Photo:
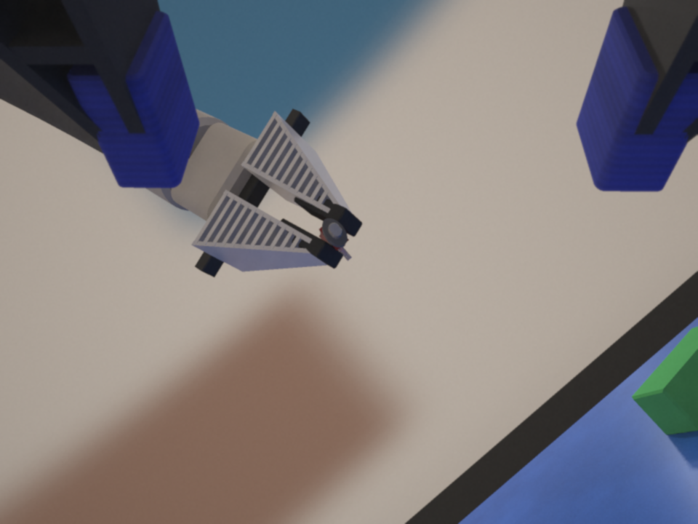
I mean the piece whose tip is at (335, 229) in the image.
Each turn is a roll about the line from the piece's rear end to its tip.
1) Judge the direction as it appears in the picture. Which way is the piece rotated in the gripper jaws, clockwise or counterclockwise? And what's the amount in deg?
Clockwise, 18°
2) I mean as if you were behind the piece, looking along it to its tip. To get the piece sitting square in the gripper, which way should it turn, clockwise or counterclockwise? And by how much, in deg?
Clockwise, 18°
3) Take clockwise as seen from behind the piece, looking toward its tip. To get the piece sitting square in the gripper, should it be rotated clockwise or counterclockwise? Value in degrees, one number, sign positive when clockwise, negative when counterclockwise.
+18
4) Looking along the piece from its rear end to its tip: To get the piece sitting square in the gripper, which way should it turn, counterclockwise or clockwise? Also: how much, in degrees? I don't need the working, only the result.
Clockwise, 18°
